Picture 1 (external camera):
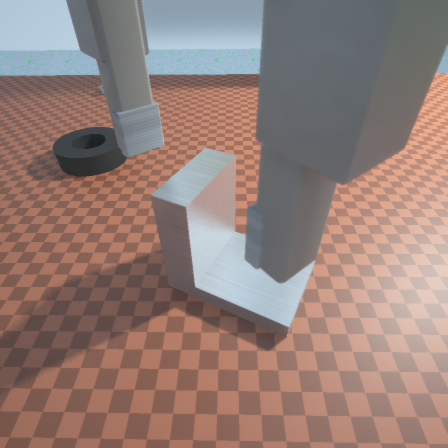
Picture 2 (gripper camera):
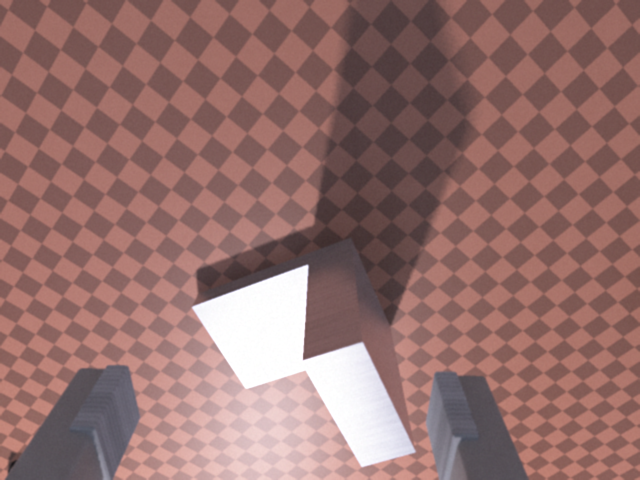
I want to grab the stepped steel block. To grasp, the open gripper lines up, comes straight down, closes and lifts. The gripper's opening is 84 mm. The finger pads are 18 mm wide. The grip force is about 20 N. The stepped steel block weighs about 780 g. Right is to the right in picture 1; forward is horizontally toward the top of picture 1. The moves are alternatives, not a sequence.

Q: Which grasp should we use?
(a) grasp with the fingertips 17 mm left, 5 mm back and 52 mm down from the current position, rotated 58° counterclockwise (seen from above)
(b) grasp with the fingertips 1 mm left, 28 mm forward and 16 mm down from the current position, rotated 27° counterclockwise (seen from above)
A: (b)
